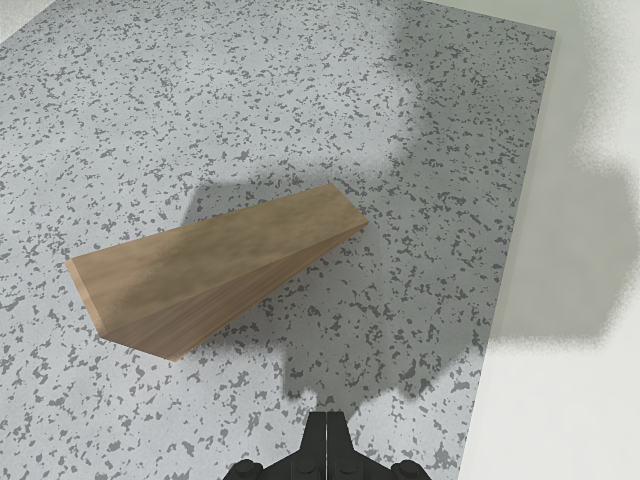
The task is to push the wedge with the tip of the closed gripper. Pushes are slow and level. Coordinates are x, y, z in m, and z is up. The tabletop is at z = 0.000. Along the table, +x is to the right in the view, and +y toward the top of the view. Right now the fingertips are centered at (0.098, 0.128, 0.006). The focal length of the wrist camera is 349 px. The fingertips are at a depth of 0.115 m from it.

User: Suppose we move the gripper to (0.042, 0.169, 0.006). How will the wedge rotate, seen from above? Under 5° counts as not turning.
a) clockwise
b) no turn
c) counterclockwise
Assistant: a
